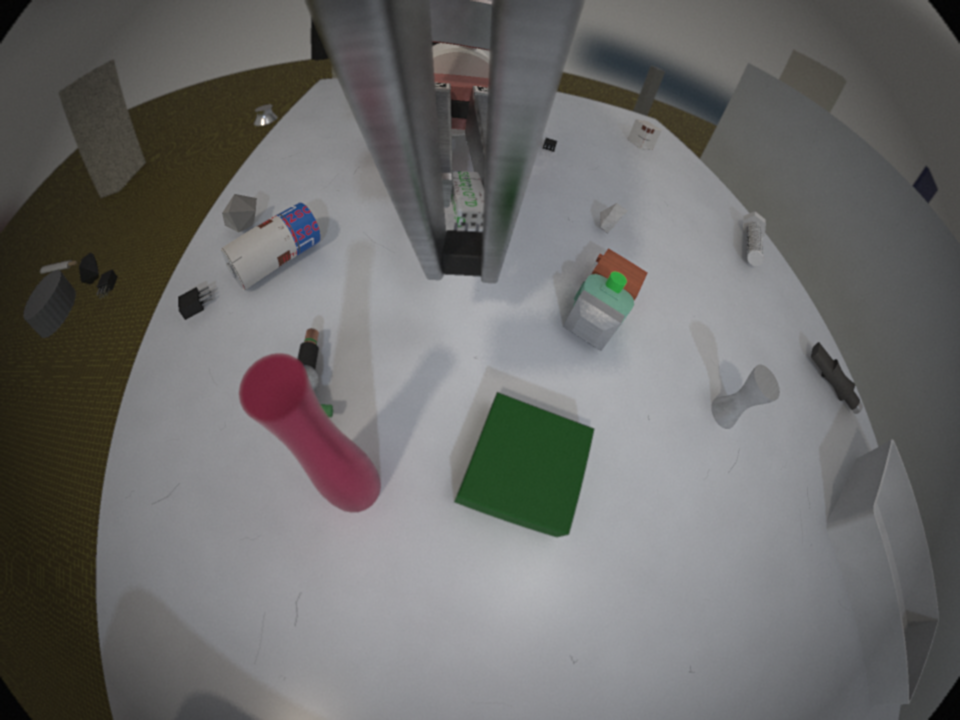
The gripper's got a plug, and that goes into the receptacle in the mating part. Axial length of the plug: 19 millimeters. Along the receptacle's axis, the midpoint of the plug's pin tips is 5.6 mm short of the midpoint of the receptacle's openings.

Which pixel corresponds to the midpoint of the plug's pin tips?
(467, 228)
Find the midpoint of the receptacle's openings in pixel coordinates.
(473, 220)
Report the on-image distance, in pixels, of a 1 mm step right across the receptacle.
2.9
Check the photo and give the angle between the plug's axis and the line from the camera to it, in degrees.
35°
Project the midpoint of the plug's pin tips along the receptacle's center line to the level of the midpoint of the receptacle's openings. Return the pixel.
(465, 219)
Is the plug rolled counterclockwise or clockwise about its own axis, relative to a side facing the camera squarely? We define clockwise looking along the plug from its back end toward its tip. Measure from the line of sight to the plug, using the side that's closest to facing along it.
Counterclockwise
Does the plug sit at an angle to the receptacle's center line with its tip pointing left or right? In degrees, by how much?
Right, 11°
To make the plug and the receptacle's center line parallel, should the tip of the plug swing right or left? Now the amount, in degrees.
Left, 11°
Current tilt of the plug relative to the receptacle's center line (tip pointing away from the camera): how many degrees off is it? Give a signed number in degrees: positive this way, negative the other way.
2
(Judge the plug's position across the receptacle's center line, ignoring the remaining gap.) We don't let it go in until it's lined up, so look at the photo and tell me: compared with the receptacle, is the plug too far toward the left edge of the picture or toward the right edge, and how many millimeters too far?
Toward the left edge, 3 mm
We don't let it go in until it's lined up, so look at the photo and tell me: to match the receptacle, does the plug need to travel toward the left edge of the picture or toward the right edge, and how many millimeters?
Toward the right edge, 3 mm
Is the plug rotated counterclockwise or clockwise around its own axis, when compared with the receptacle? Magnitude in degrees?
Counterclockwise, 6°
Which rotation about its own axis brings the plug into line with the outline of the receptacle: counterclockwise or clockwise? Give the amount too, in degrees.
Clockwise, 6°
